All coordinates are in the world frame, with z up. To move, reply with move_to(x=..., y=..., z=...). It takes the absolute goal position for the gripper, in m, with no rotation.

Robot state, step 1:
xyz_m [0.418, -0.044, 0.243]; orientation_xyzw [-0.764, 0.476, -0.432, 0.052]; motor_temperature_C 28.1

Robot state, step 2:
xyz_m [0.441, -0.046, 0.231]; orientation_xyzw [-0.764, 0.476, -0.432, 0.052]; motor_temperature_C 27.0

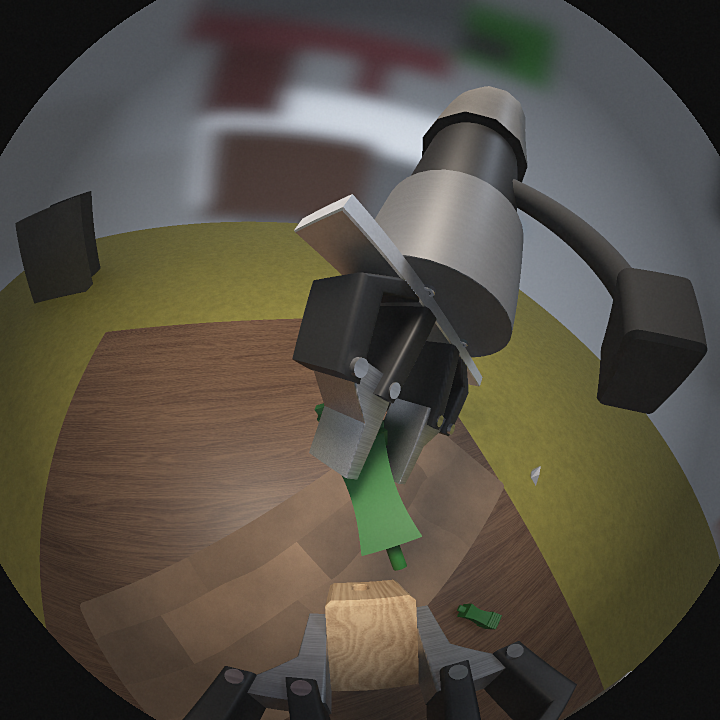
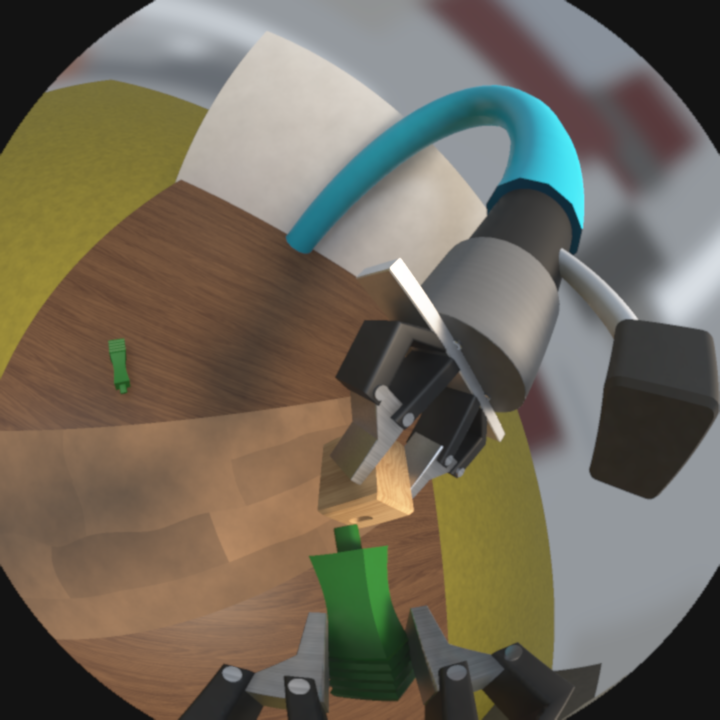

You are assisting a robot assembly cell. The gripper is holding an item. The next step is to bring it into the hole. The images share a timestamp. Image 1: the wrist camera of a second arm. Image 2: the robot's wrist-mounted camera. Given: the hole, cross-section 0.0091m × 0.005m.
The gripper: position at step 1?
[0.418, -0.044, 0.243]

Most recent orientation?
[-0.764, 0.476, -0.432, 0.052]
